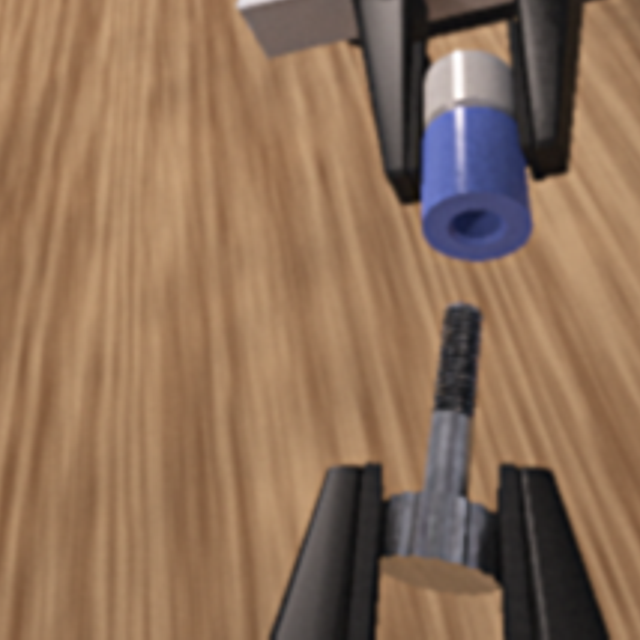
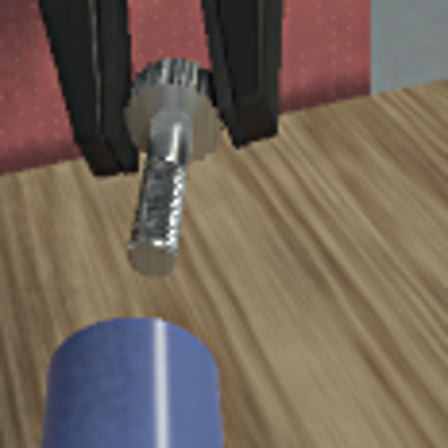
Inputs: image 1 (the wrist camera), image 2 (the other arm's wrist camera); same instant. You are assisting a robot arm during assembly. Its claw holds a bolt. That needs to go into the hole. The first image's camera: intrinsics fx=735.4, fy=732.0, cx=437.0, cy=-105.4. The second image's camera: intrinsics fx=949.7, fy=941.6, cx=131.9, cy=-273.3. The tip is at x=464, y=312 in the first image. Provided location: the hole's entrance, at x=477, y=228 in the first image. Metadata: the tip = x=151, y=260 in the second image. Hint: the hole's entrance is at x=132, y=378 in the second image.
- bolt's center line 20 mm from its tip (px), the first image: x=442, y=518
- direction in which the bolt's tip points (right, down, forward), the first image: [0.14, -0.58, 0.80]
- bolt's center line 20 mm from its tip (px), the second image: x=173, y=122
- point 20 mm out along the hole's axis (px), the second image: x=132, y=196
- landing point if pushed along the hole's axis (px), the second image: x=154, y=373
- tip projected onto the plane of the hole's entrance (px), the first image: x=462, y=227

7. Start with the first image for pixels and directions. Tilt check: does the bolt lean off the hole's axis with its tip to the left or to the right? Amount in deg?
right, 8°

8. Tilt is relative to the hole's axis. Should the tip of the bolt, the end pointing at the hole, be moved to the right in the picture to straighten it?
No

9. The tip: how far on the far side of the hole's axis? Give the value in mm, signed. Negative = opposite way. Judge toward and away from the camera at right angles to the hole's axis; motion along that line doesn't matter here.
-0.2

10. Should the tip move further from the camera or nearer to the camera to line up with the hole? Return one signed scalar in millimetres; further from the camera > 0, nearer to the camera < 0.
0.2

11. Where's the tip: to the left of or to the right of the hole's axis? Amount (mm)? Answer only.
left, 2.0 mm

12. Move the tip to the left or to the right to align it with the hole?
right

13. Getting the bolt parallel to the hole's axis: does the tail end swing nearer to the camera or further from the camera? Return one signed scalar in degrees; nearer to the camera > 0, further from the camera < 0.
5

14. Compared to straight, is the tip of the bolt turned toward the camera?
Yes
